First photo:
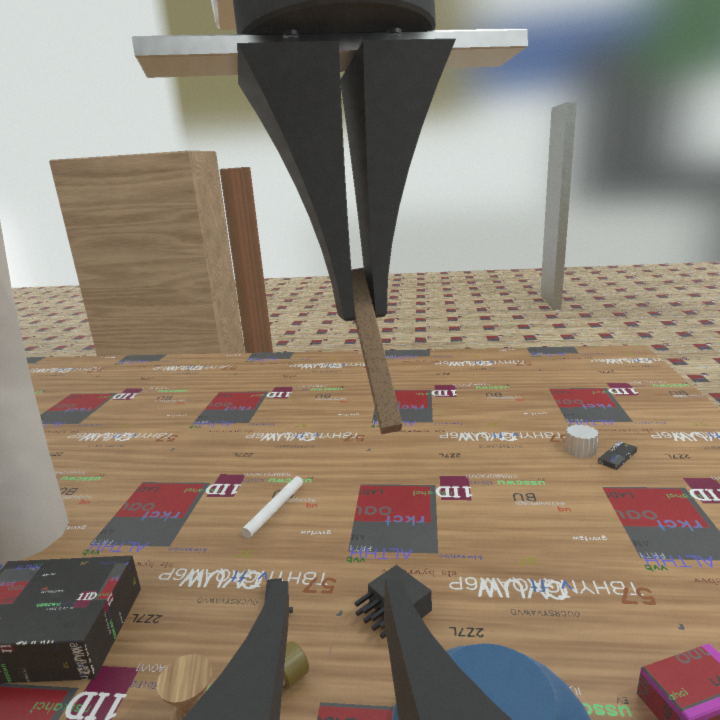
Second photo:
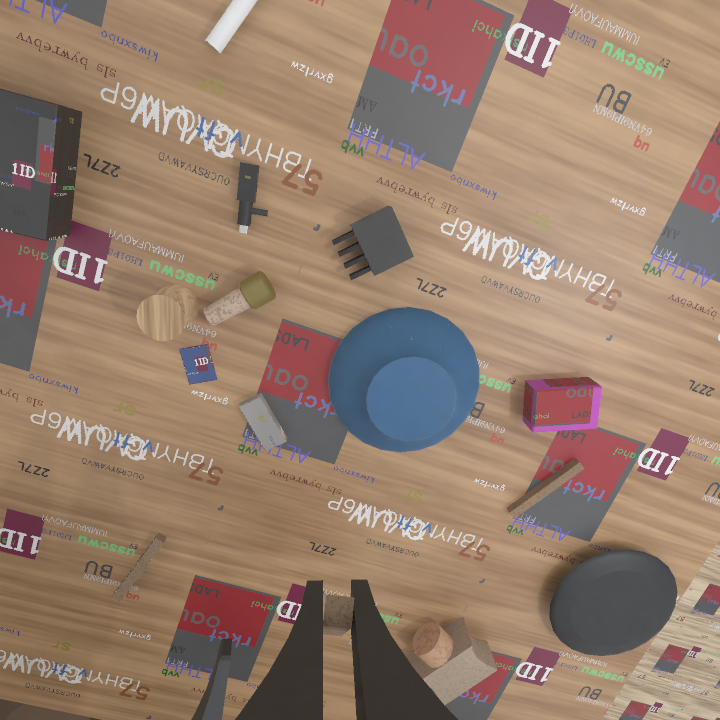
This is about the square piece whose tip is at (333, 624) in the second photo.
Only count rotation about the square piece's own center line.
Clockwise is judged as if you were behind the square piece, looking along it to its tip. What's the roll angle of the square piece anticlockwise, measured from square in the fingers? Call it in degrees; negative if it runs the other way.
-7

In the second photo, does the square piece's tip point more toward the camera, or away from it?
away
